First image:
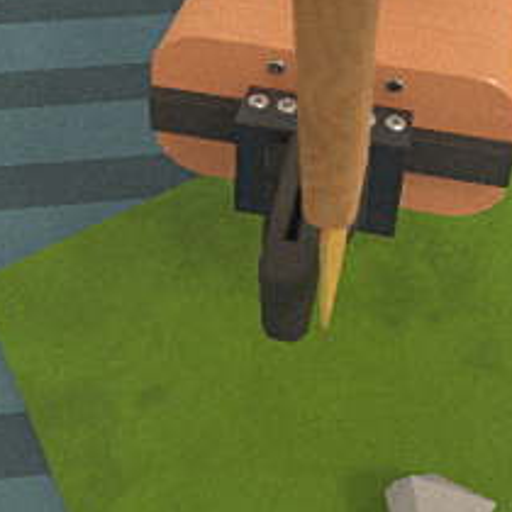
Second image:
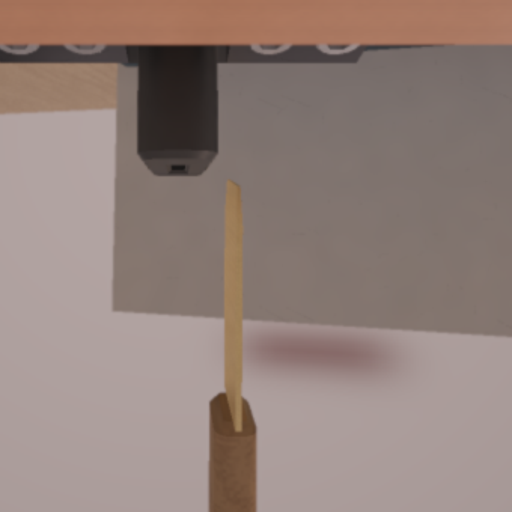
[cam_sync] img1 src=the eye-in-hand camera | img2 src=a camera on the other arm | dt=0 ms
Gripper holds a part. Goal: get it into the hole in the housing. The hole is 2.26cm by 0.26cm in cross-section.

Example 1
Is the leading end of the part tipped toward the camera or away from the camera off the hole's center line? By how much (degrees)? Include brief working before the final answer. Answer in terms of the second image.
If it were straight, the part would be seen about 87° from end-on
It's seen about 94° from end-on
Its tail end leans 94 - 87 = 7° away from the camera, so its leading end points toward the camera
=> Toward, 7°
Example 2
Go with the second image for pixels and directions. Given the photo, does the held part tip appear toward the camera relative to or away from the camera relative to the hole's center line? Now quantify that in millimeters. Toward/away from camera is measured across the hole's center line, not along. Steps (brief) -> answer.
The second image: leading end at [233, 182], hole at [177, 169]
The first image: leading end at [334, 289], hole at [300, 198]
Let g be the gap along the axis, d the offset away from the second image's camera, and s the offset to the right in the second image
s ≈ 10.8 mm
In the second image it looks 2.8 mm out along the axis: 1.0 g + 0.07 d = 2.8
In the first image it looks -19.6 mm out along the axis: 0.55 g - 0.83 d - 0.11 s = -19.6
Solving: g = 1.2 mm, d = 23.0 mm
=> Away, 23.0 mm
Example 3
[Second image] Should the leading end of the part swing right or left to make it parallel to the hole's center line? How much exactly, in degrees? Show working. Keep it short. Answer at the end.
Leading end at [233, 182]
50 mm back along its center line: [232, 413]
If it were straight, that would be at [236, 425]
The difference has a component of 3.1 px left
At about 4.74 px/mm, that's 3.1 / 4.74 = 0.7 mm
Its tail end leans asin(0.7 / 50) = 1° that way, so its leading end points right
=> Left, 1°
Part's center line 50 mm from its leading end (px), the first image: [336, 183]
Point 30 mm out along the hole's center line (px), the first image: [301, 119]
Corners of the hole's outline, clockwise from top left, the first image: [304, 158], [314, 160], [296, 240], [284, 238]
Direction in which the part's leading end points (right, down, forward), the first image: [-0.01, 0.56, 0.83]
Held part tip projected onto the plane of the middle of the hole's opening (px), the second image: [233, 176]
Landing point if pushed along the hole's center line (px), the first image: [334, 292]
